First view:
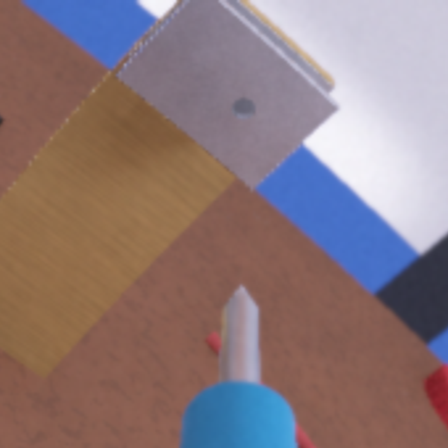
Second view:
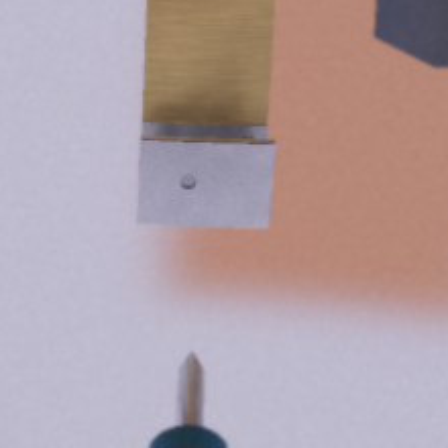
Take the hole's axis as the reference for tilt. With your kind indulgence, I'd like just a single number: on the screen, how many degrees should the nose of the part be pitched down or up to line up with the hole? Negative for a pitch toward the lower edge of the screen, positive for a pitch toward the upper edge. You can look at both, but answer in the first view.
-2.7°
